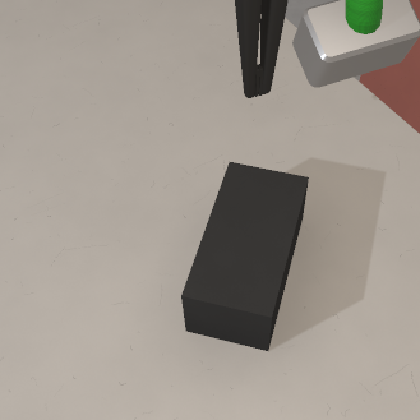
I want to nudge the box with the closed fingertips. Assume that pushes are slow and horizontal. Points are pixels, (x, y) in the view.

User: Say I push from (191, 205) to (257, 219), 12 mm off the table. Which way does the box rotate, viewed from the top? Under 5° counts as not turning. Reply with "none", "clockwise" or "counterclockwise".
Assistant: clockwise
